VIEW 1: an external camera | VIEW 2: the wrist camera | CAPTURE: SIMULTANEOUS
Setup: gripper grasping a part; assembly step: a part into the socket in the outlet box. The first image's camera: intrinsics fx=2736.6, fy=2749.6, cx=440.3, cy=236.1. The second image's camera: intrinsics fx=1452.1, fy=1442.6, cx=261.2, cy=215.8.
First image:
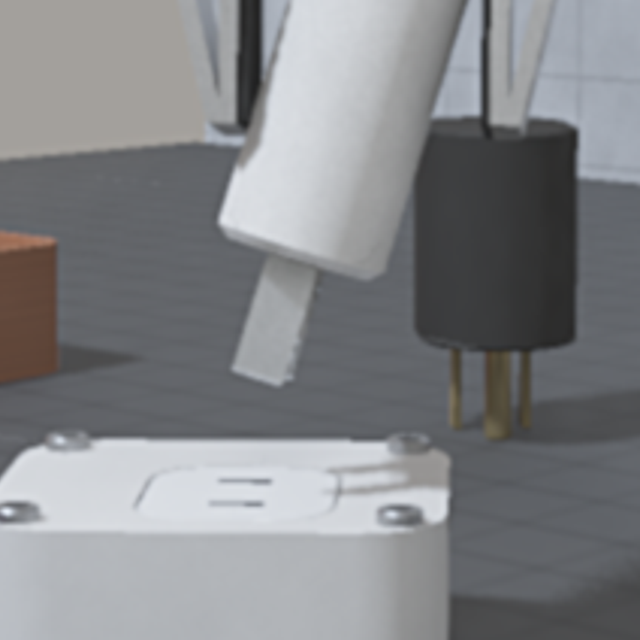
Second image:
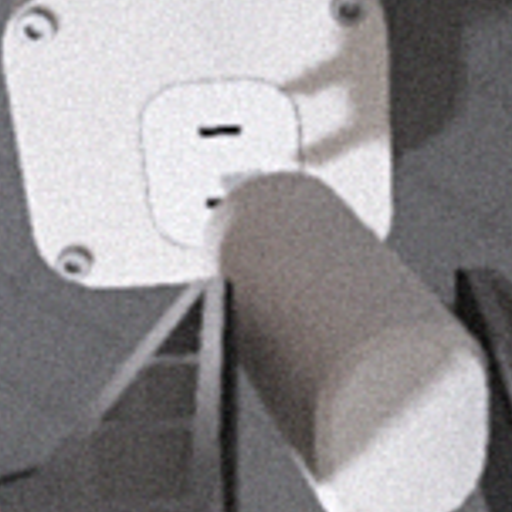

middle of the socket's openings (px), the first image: (240, 492)
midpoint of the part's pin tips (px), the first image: (262, 375)
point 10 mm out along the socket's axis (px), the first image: (240, 412)
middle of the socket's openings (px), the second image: (223, 167)
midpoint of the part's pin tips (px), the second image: (241, 215)
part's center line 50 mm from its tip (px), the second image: (368, 383)
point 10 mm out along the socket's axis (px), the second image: (223, 200)
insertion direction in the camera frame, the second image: [-0.02, -0.53, 0.85]
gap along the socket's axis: 14.6 mm
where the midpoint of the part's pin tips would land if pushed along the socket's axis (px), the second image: (241, 164)
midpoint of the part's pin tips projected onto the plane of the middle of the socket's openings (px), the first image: (262, 492)
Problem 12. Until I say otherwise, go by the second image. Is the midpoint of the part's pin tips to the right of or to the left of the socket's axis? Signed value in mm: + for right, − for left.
2.7
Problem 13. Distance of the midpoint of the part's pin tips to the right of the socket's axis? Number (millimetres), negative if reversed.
2.7
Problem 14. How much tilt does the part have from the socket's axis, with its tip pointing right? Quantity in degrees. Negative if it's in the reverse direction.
-17
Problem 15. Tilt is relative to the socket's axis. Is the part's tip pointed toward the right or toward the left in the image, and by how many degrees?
Toward the left, 17°
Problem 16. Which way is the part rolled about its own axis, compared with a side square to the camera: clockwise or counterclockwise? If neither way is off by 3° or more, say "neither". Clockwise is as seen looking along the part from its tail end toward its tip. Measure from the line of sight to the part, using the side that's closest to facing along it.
clockwise
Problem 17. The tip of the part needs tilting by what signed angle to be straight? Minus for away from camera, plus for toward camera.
+8°
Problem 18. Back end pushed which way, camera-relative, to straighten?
Away from the camera.
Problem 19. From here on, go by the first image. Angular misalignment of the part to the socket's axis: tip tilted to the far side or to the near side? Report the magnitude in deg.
near side, 5°
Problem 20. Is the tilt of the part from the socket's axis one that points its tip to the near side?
yes
